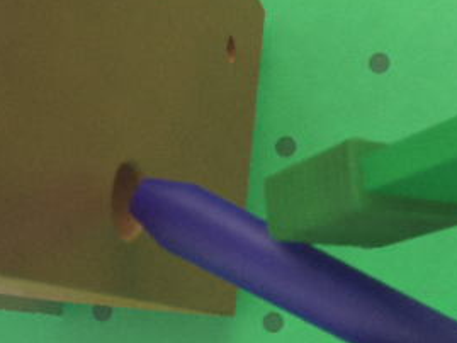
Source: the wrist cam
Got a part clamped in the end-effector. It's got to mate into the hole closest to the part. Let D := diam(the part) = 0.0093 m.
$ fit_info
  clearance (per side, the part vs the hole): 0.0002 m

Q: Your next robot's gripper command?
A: Tilt the part's back end 23 deg toward the top of the picture and 6 deg to the near side, pivoting on its tip. Move the part 0.7 mm toward the bottom of the picture and 3.5 mm to the far side. Then slide it straight in.
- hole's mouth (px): (130, 200)
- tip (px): (139, 195)
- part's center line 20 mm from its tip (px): (279, 268)
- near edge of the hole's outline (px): (113, 199)
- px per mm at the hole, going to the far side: 3.2
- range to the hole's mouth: 10.4 cm
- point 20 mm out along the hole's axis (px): (277, 212)
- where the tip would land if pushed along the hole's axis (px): (118, 194)
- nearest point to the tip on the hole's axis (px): (150, 202)
